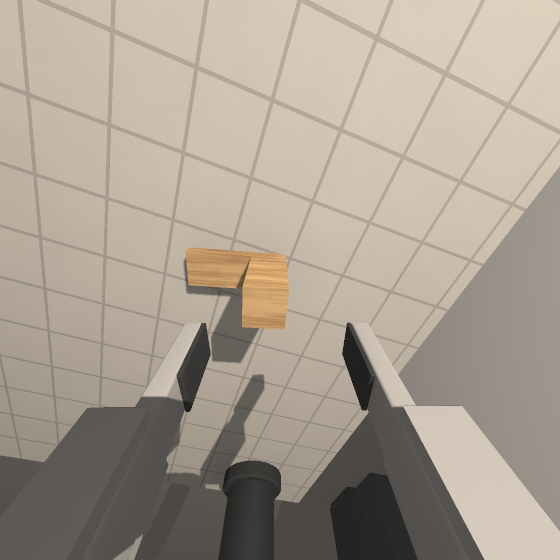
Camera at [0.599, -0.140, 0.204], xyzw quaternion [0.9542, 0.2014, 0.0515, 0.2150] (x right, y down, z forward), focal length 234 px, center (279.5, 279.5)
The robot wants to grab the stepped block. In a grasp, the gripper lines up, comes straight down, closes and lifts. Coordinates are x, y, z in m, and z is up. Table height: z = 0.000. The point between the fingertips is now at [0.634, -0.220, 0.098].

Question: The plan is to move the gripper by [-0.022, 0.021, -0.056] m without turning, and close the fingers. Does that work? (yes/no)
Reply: no
